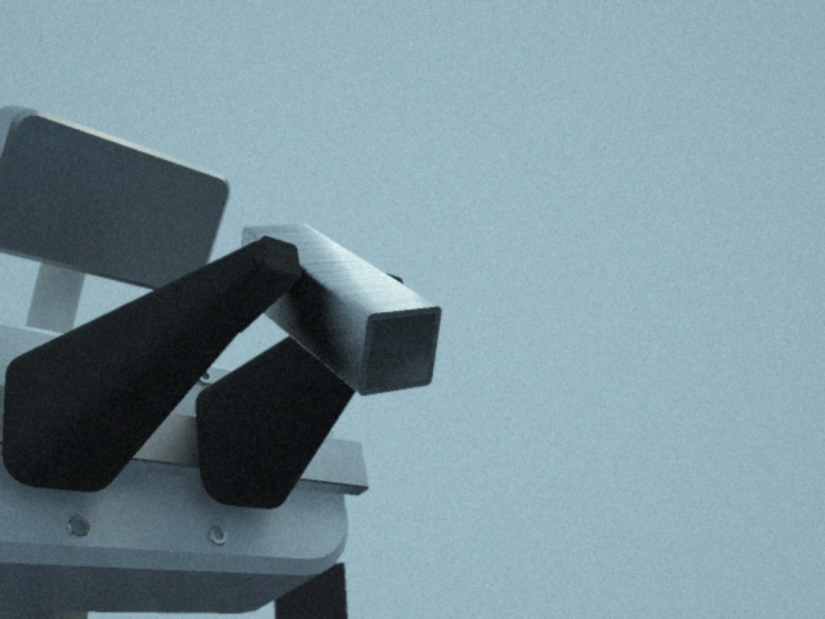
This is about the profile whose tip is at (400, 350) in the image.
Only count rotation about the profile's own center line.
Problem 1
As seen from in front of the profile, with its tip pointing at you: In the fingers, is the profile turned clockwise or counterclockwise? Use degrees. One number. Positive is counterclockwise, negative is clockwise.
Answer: 19
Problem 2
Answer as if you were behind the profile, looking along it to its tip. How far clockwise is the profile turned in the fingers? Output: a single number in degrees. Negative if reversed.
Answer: 19
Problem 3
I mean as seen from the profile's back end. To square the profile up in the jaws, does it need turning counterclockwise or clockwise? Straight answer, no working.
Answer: Counterclockwise
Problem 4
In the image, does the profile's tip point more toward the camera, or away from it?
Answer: Toward
